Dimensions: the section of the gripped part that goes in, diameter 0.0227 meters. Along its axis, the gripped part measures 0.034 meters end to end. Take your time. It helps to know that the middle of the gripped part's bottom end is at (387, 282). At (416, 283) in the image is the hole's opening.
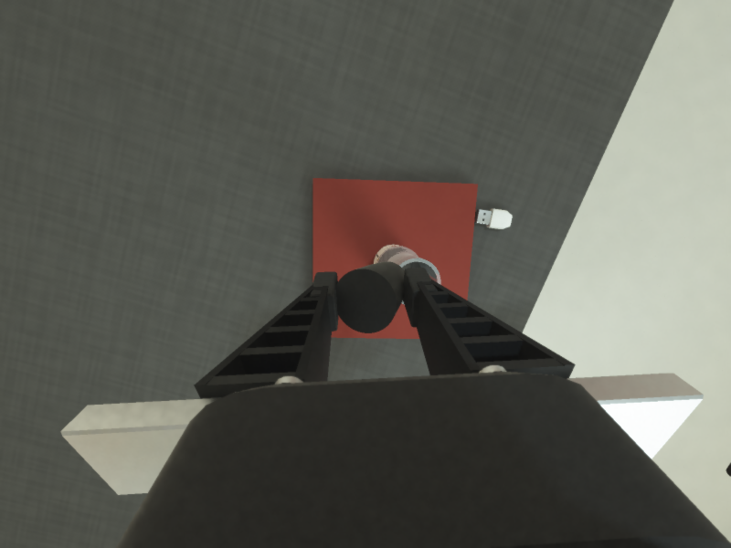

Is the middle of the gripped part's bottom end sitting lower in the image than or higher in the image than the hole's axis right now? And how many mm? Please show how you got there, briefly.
Leading end at (387, 282), hole at (416, 283)
Gap along the axis ≈ 12.1 mm
Pushed straight in, it lands at (384, 277)
Its miss has a component of 5.3 px up in the image
Scale that way ≈ 1.85 px/mm
Offset = 5.3 / 1.85 = 2.9 mm
So: higher, 2.9 mm

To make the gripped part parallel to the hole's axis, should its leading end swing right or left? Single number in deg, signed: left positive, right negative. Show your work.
Leading end at (387, 282)
30 mm back along its center line: (367, 298)
If it were straight, that would be at (396, 297)
The difference has a component of 28.8 px left
At about 2.68 px/mm, that's 28.8 / 2.68 = 10.7 mm
Its tail end leans asin(10.7 / 30) = 21° that way, so its leading end points right
So: 21

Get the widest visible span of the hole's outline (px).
43 px

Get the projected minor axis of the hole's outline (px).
41 px

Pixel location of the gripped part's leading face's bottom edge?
(387, 302)

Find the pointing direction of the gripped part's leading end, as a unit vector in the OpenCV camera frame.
[0.33, -0.18, 0.93]

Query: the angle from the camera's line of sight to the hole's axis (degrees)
17°

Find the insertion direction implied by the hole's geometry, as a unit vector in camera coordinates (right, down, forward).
[-0.03, -0.15, 0.99]

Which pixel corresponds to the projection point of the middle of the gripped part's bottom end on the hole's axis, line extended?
(421, 287)
